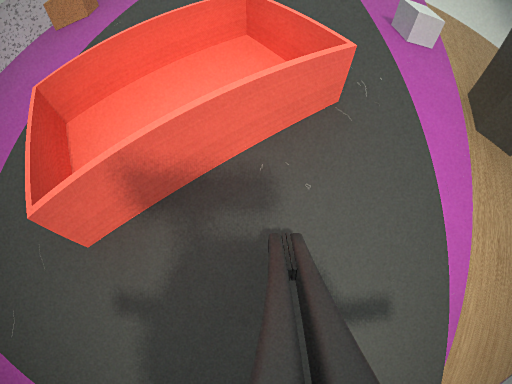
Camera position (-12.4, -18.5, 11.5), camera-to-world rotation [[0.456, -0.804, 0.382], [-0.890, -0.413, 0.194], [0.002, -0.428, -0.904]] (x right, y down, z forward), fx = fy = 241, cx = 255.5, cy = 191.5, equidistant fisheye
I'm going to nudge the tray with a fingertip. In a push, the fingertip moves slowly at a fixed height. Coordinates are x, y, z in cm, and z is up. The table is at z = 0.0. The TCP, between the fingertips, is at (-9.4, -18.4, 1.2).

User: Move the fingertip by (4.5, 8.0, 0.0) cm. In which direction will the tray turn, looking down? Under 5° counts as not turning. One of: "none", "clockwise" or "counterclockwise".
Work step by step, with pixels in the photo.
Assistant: The push goes from (284, 237) to (194, 111).
In the photo, it goes mostly up.
The center of mass is at (176, 88). Projected to the push's height, it's at (177, 93).
The push's line passes through the center of mass.
Pushing up, through the center of mass, slides it with almost no turn.
Answer: none
